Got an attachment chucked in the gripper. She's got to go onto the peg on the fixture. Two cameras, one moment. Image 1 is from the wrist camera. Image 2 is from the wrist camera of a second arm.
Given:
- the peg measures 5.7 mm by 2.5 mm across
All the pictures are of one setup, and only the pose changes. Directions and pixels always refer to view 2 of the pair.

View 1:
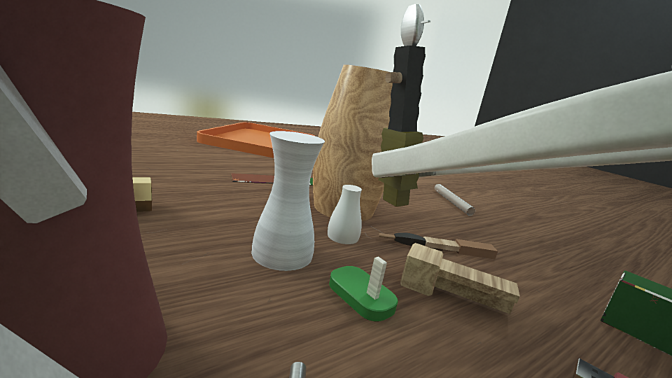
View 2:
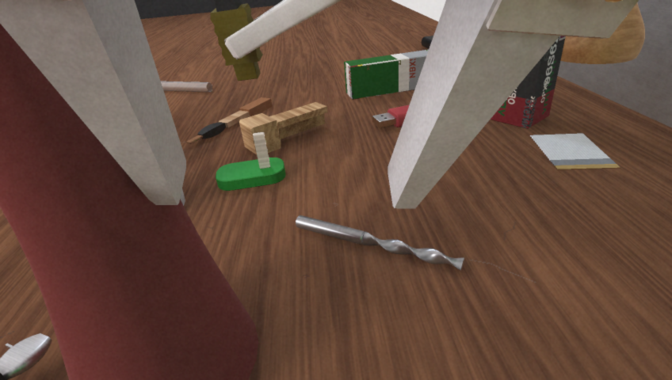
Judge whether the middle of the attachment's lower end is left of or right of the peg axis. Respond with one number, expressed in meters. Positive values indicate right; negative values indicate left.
0.001
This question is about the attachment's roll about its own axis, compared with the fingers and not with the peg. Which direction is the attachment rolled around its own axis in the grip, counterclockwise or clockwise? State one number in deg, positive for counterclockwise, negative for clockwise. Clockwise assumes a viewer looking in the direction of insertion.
-13
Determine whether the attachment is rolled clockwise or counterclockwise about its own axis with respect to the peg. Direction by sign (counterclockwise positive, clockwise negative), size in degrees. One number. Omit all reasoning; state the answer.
-12
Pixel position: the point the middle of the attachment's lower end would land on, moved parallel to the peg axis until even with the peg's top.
(260, 133)
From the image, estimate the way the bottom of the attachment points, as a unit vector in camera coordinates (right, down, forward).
[0.14, 0.78, 0.61]

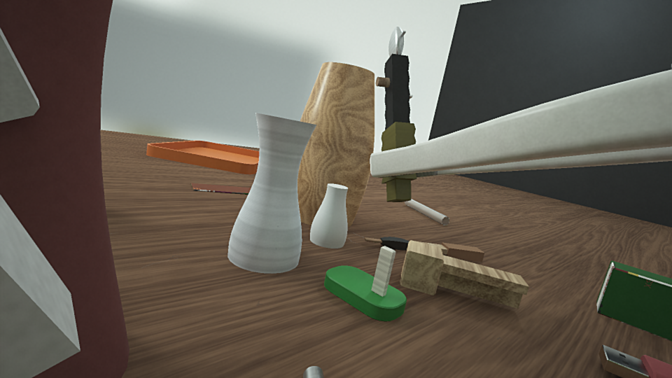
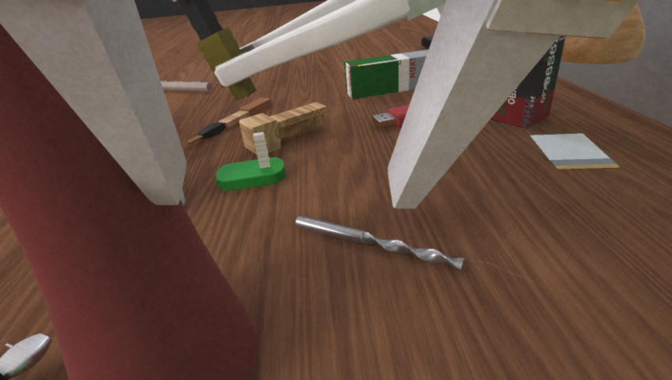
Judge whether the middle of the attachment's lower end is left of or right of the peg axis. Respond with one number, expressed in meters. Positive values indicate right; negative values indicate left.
-0.002
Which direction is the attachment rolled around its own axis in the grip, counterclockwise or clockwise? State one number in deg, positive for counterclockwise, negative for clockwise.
-28
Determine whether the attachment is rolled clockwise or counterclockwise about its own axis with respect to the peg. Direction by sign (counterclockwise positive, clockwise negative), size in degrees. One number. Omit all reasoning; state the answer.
-37
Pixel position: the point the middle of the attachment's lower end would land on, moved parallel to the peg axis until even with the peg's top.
(253, 131)
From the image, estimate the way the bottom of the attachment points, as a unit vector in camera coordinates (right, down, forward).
[0.42, 0.80, 0.42]
